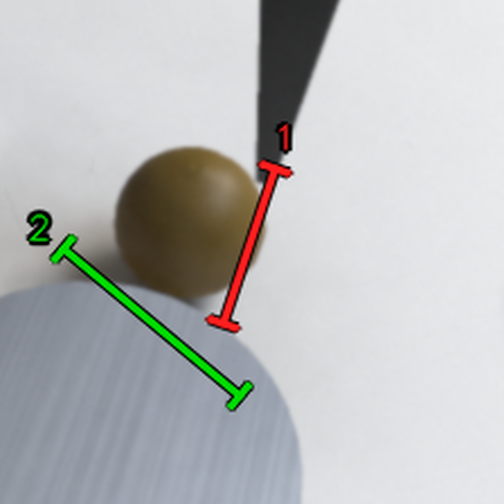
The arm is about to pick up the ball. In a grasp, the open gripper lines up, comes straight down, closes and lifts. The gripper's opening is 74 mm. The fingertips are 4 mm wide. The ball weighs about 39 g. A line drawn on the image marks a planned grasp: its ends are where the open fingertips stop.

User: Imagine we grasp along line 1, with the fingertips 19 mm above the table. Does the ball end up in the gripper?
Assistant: No
